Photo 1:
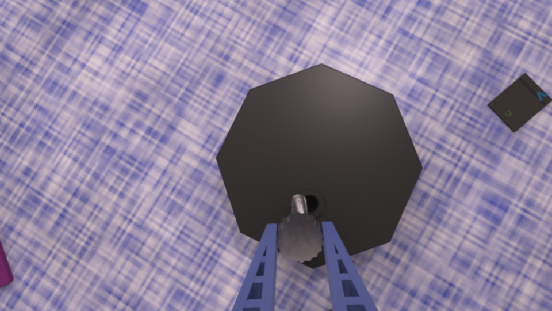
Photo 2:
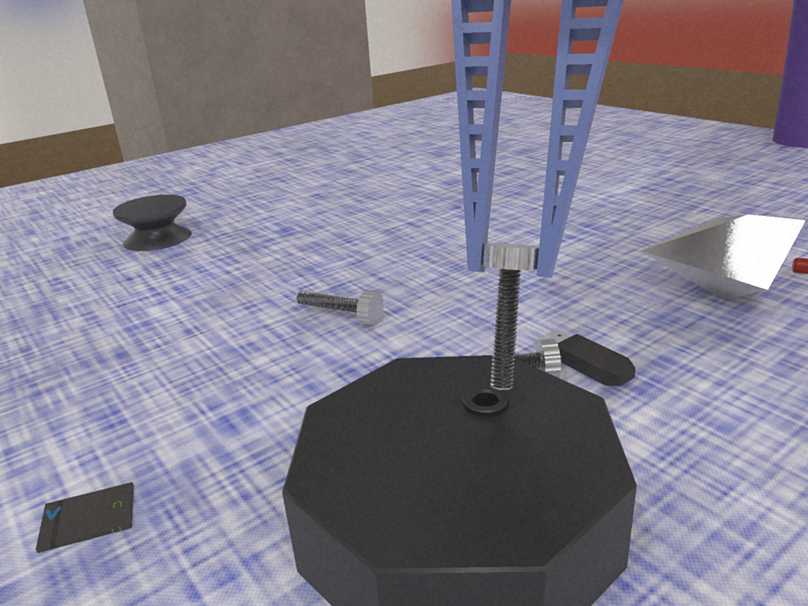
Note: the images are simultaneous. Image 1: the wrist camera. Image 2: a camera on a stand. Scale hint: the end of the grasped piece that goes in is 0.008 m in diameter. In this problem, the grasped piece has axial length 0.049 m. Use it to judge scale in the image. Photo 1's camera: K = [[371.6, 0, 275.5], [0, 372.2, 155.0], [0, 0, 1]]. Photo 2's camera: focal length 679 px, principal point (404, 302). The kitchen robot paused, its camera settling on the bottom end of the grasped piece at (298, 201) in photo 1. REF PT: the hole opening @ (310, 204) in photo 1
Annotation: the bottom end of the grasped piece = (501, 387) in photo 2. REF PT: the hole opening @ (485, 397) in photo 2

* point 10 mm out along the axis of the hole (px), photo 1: (310, 204)
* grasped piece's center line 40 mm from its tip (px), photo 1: (299, 231)
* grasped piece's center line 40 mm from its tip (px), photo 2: (509, 272)
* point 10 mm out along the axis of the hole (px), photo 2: (485, 374)
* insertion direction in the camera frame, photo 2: [0.06, 0.89, 0.45]
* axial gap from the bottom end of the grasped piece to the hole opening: 6.7 mm
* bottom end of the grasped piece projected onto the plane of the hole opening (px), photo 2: (501, 403)
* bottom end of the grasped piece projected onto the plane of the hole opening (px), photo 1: (298, 201)
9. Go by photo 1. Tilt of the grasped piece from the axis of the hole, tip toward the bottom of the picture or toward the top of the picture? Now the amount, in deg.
up, 19°
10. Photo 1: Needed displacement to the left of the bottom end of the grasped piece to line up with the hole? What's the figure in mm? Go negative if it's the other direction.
-6.1
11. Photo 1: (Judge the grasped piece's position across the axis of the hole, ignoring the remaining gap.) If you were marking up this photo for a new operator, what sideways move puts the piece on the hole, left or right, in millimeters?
Right, 6.1 mm
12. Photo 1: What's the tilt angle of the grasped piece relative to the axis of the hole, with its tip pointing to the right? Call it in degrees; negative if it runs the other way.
0
